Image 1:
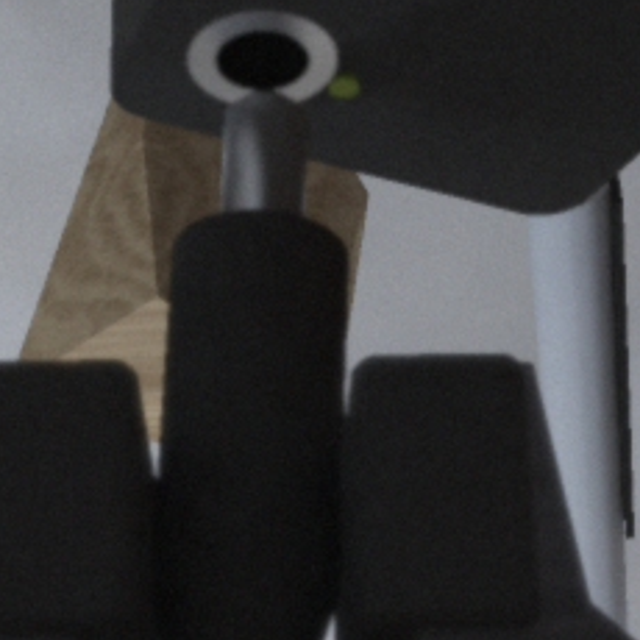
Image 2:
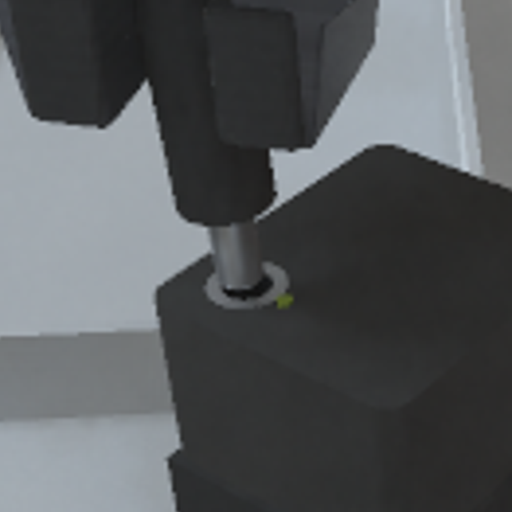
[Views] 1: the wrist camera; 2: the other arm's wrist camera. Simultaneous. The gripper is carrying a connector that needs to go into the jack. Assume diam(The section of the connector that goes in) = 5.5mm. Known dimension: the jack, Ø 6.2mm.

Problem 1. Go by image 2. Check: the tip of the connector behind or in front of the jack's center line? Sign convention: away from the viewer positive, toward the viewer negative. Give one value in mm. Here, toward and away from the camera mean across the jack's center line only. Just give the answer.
-2.1
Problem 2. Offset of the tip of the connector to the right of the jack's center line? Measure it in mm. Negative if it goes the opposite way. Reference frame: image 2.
-0.5
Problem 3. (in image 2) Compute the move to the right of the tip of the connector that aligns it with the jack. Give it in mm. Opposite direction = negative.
0.5
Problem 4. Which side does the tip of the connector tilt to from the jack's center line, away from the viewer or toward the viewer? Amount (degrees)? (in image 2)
toward, 1°
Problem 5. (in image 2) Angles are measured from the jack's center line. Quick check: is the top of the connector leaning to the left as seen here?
Yes.
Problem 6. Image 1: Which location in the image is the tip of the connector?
(267, 108)
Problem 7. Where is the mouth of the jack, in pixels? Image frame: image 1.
(262, 60)
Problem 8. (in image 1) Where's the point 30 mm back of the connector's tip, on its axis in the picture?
(246, 538)
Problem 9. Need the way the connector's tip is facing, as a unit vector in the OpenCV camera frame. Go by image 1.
[0.04, -0.96, 0.28]
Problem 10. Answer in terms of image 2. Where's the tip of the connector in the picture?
(241, 280)
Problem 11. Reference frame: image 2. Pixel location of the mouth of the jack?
(247, 284)
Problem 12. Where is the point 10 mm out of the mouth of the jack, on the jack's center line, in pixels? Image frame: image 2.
(237, 212)
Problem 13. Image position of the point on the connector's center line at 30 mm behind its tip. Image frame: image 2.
(195, 41)
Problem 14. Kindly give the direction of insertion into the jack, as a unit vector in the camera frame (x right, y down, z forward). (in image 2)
[0.01, 0.75, 0.67]
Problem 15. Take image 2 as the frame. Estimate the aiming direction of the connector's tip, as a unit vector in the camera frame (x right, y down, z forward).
[0.06, 0.75, 0.66]
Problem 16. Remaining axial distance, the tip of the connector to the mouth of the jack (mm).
2.1 mm
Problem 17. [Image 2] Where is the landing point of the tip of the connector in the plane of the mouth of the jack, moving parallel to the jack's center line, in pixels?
(243, 295)
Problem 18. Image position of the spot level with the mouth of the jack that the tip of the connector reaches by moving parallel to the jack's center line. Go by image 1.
(267, 81)
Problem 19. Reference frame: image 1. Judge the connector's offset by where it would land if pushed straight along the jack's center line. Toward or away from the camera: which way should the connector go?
Toward the camera
